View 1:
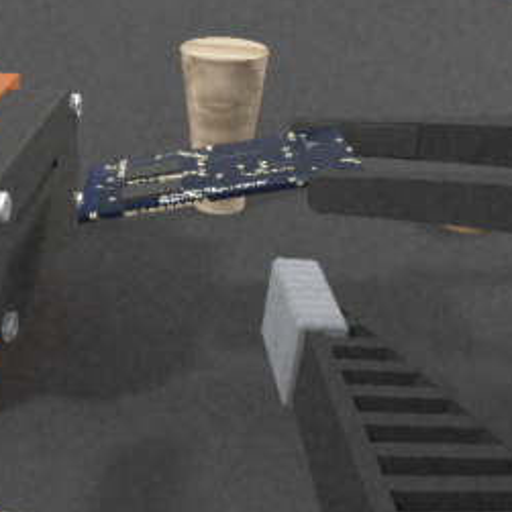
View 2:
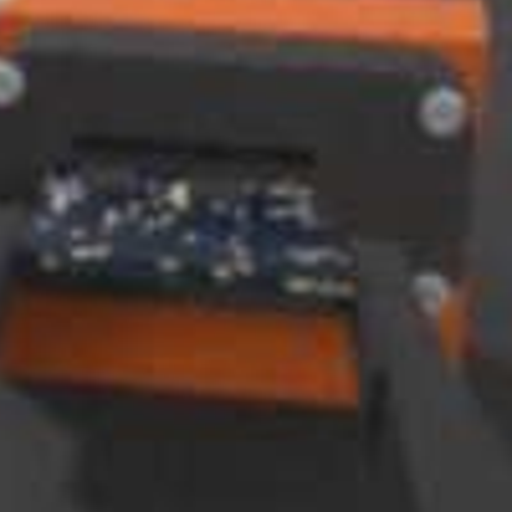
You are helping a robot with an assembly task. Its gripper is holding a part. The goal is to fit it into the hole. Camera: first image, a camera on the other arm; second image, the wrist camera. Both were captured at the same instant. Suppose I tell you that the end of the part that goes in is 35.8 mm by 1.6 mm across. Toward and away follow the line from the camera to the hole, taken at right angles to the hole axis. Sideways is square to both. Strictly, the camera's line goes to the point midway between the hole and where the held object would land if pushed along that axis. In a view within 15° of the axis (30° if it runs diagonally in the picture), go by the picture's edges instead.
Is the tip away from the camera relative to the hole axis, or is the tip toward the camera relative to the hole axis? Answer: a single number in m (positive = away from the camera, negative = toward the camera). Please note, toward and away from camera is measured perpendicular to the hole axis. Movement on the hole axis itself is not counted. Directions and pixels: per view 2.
0.000
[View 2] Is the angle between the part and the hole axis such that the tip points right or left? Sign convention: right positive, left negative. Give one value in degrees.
-4
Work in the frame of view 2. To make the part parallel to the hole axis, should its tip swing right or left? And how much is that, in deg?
4° right
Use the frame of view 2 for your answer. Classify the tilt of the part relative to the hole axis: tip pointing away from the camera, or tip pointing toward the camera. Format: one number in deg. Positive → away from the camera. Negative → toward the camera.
14
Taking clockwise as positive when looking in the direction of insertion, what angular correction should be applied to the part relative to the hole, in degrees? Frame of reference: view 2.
-4°
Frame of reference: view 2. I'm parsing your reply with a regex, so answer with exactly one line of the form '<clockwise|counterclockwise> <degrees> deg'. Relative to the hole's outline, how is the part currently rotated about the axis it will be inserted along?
clockwise 4 deg
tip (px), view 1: [83, 193]
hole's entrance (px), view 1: [37, 190]
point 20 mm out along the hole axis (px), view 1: [119, 196]
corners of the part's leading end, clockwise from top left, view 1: [89, 166], [90, 172], [77, 224], [76, 217]
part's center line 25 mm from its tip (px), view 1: [188, 175]
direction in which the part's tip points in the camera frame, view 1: [-0.96, 0.15, 0.22]
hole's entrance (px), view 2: [192, 152]
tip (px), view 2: [181, 177]
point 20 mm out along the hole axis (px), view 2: [171, 198]
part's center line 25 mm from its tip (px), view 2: [183, 207]
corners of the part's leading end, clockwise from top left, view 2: [57, 159], [305, 183], [304, 194], [56, 170]
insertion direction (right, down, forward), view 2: [0.13, -0.30, 0.94]
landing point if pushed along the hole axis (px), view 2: [193, 152]
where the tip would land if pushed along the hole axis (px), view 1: [37, 189]
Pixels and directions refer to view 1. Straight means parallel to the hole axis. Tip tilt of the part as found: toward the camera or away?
As found, the tip is tilted 3° toward the camera.
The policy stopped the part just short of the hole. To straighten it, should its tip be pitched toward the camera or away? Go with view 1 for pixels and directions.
Its tip should be pitched away from the camera.
